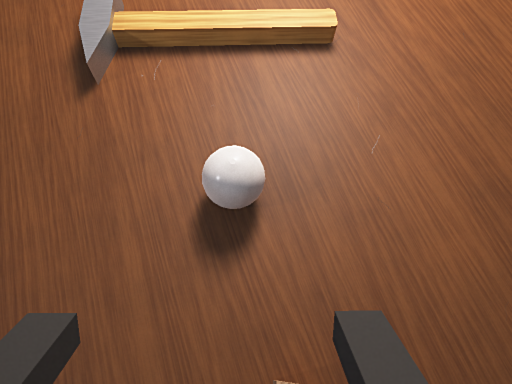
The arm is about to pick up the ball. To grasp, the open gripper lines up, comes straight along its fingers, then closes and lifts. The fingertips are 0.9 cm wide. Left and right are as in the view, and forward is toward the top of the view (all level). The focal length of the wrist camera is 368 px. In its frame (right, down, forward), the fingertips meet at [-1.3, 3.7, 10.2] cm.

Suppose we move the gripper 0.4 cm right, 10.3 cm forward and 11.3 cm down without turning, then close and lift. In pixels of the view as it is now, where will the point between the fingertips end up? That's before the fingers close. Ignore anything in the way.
[237, 182]

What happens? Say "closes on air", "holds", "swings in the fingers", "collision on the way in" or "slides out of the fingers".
slides out of the fingers

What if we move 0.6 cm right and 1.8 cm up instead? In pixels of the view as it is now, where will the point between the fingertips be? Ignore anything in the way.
[228, 316]

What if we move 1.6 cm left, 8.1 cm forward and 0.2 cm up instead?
[177, 92]
